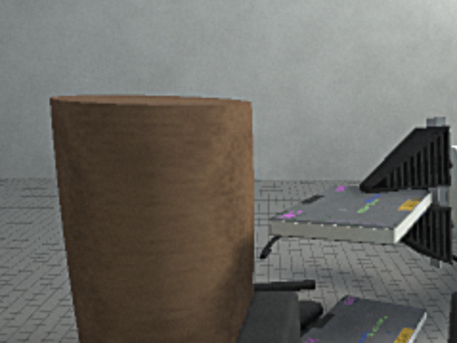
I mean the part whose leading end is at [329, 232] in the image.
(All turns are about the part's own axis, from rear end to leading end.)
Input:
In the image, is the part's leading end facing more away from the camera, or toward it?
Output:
toward
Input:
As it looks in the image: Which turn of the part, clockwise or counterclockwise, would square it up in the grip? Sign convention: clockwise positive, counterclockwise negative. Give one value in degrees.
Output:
-3.8
